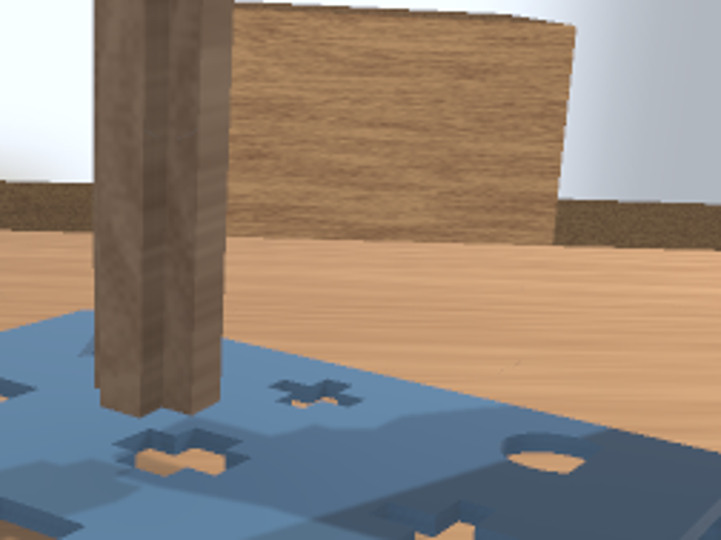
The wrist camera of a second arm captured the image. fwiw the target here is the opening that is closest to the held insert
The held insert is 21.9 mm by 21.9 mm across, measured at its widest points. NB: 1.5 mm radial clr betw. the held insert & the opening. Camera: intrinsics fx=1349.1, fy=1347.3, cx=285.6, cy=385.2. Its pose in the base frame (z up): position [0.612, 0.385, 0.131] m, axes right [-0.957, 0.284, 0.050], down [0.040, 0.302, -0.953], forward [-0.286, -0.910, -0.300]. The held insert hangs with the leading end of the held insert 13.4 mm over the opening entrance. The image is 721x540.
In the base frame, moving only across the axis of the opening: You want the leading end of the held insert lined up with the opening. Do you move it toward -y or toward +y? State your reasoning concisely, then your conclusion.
Move to the right ≈ 4.8 mm, along [-0.98, 0.21, 0.00]
Move further from the camera ≈ 6.5 mm, along [-0.21, -0.98, 0.00]
y: 4.8 × 0.21 + 6.5 × -0.98 = -5.4 mm
Answer: -y
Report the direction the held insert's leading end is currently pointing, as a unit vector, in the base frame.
[-0.02, -0.07, -1.00]
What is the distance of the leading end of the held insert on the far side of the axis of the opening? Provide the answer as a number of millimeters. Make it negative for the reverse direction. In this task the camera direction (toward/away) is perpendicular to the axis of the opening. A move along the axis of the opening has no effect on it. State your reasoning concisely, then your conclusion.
Leading end at (156, 394), opening at (181, 450)
Gap along the axis ≈ 13.4 mm
Pushed straight in, it lands at (155, 462)
Its miss has a component of 12.1 px nearer to the camera
Scale that way ≈ 1.87 px/mm
Offset = 12.1 / 1.87 = 6.5 mm
Answer: -6.5
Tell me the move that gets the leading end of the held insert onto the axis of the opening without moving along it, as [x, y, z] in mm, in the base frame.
[-6.1, -5.3, 0.0]
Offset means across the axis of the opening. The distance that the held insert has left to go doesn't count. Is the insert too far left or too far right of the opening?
left
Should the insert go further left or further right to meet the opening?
right
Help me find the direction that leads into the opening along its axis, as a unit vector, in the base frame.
[0.00, 0.00, -1.00]
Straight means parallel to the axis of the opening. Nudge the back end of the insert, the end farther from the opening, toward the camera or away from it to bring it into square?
Away from it
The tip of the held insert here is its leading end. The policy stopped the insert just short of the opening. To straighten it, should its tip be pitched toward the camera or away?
Its tip should be pitched toward the camera.
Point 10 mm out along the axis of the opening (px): (182, 401)
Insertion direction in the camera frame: [-0.05, 0.95, 0.30]
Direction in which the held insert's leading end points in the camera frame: [-0.05, 0.93, 0.37]
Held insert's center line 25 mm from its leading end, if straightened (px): (159, 260)
